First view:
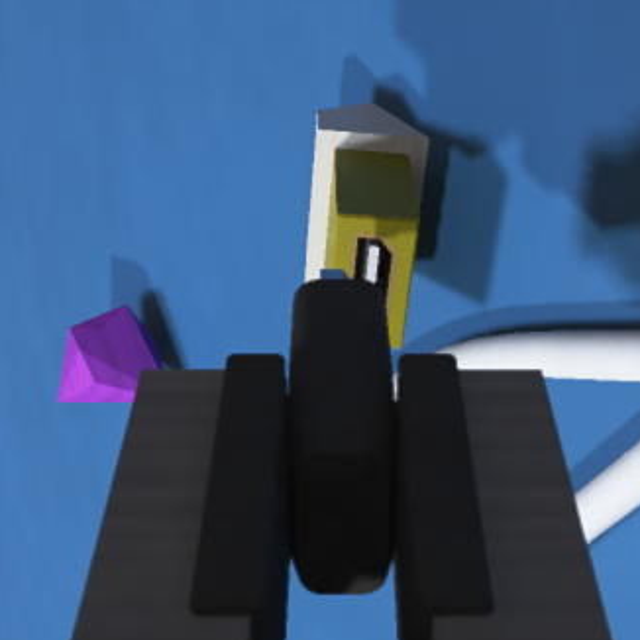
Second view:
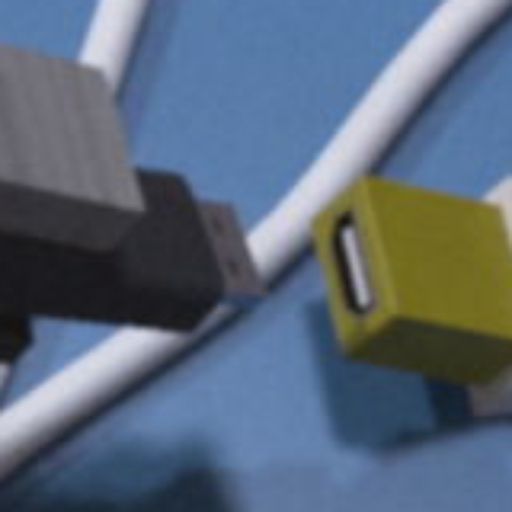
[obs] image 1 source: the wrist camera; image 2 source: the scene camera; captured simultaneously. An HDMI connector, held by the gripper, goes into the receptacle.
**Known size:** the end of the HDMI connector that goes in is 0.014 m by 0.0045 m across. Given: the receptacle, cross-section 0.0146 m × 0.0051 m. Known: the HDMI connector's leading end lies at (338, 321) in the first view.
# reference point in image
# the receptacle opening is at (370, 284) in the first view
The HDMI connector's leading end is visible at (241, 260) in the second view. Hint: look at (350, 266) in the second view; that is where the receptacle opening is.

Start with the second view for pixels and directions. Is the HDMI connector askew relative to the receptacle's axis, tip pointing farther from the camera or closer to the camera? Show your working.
If it were straight, the HDMI connector would be seen about 54° from end-on
It's seen about 51° from end-on
Its back end leans 54 - 51 = 3° closer to the camera, so its tip points farther from the camera
Answer: Farther

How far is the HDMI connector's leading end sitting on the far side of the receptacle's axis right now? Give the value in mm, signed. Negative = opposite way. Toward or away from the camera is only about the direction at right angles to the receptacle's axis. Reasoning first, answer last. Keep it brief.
The second view: tip at (241, 260), receptacle at (350, 266)
The first view: tip at (338, 321), receptacle at (370, 284)
Let g be the gap along the axis, d the offset away from the second view's camera, and s the offset downward in the second view
s ≈ 2.2 mm
In the second view it looks 13.0 mm out along the axis: 0.8 g + 0.6 d = 13.0
In the first view it looks -4.3 mm across the axis (right is positive): 0.67 d + 0.74 s = -4.3
Solving: g = 22.9 mm, d = -8.8 mm
Answer: -8.8

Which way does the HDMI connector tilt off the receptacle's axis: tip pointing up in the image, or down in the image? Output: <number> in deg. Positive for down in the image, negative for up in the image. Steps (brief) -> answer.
Tip at (241, 260)
10 mm back along its center line: (177, 252)
If it were straight, that would be at (175, 247)
The difference has a component of 5.0 px down in the image
At about 8.26 px/mm, that's 5.0 / 8.26 = 0.6 mm
Its back end leans asin(0.6 / 10) = 3° that way, so its tip points up in the image
Answer: -3

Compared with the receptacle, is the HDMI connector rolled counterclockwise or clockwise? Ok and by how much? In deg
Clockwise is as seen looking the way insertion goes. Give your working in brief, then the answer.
Across its tip, its midline runs from (224, 214) to (259, 307)
Matched to the receptacle, that would run from (227, 212) to (257, 310)
So it's rolled about 5° counterclockwise
Answer: 5 degrees counterclockwise

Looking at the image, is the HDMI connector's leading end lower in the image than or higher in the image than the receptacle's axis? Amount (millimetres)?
2.2 mm lower

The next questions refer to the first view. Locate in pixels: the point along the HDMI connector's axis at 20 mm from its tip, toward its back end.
(340, 401)

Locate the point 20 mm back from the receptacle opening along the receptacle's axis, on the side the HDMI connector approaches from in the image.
(376, 359)

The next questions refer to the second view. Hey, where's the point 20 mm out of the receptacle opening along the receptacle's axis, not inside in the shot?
(224, 239)

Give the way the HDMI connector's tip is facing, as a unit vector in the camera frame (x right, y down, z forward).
[0.83, 0.14, 0.53]

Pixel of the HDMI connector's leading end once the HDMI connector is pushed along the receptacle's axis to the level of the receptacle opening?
(388, 291)

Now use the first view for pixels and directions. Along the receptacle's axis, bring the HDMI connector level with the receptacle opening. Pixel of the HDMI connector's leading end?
(336, 237)
